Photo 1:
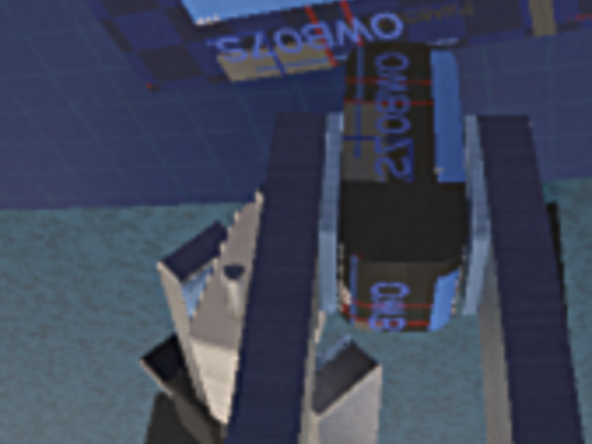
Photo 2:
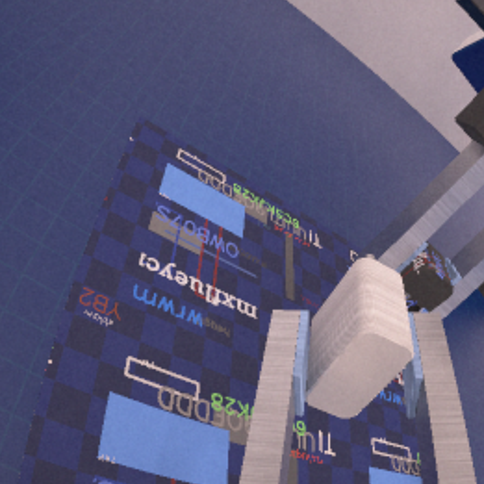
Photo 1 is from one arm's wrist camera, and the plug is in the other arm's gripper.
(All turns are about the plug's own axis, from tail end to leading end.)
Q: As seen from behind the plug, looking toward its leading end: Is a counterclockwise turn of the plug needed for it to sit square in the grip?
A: yes

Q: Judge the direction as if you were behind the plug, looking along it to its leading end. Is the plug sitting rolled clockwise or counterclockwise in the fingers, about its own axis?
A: clockwise

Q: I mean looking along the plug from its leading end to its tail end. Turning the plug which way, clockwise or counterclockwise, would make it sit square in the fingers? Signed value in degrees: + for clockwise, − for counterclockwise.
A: 30
